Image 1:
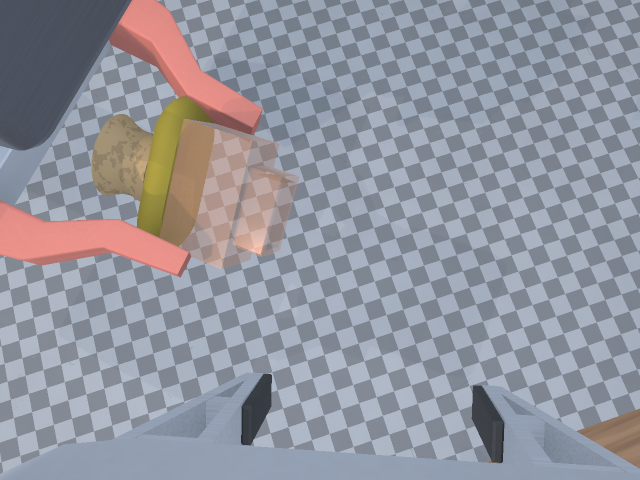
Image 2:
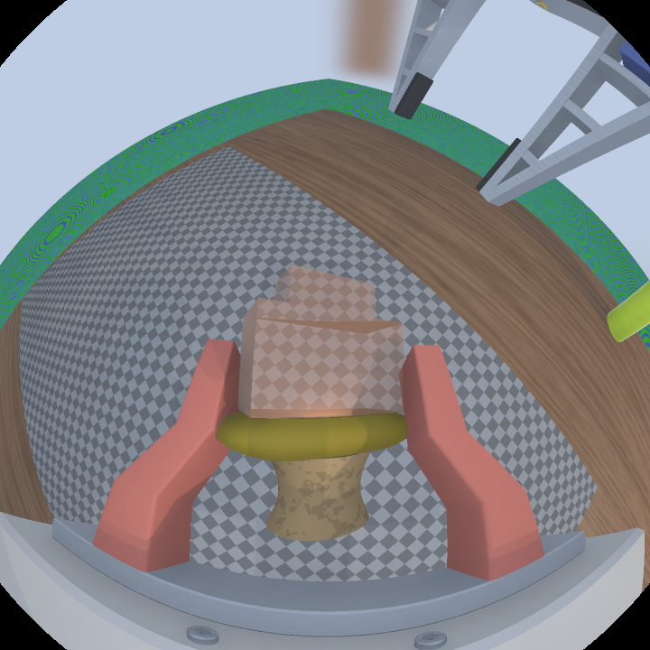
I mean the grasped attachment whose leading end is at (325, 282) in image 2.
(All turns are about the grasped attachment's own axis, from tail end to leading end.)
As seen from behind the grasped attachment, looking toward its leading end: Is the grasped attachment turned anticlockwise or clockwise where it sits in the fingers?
clockwise
